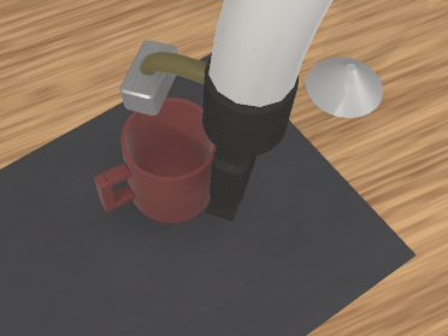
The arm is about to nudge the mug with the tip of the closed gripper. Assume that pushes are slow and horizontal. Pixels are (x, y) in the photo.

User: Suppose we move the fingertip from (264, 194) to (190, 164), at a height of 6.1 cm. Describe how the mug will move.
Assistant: It slides along with almost no turn.
